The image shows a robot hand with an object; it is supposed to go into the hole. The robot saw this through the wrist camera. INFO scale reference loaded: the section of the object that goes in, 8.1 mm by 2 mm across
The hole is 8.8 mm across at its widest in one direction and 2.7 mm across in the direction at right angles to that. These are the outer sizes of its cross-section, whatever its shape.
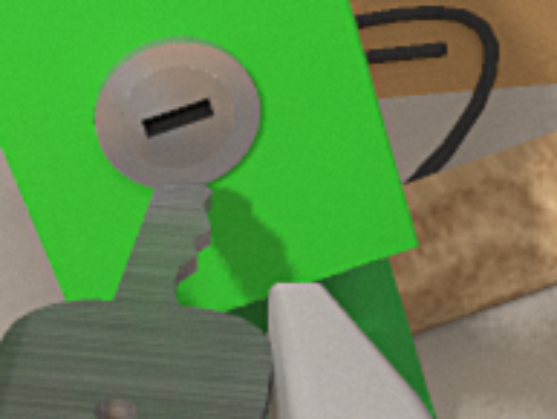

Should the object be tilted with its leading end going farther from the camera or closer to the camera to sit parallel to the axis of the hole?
Closer
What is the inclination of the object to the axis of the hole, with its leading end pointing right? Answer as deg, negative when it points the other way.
13
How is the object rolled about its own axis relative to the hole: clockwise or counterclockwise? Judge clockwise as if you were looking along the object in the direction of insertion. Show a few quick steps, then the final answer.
Across its leading end, its midline runs from (181, 187) to (201, 189)
Matched to the hole, that would run from (181, 190) to (200, 186)
So it's rolled about 18° clockwise
Answer: Clockwise
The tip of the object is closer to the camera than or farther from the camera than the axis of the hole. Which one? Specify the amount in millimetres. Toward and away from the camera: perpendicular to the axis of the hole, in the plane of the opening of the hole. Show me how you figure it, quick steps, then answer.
Leading end at (191, 188), hole at (178, 117)
Gap along the axis ≈ 6.1 mm
Pushed straight in, it lands at (184, 164)
Its miss has a component of 46.1 px farther from the camera
Scale that way ≈ 7.04 px/mm
Offset = 46.1 / 7.04 = 6.5 mm
Answer: Farther, 6.5 mm
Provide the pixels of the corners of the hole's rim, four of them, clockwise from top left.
(140, 120), (208, 97), (214, 115), (147, 138)
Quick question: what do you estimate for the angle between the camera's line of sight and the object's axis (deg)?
24°
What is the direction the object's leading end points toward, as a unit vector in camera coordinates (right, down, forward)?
[0.16, -0.32, 0.93]
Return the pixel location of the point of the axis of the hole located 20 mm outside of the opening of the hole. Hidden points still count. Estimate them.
(202, 200)
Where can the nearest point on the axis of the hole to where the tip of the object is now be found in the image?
(184, 141)
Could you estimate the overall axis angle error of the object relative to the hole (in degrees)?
17°
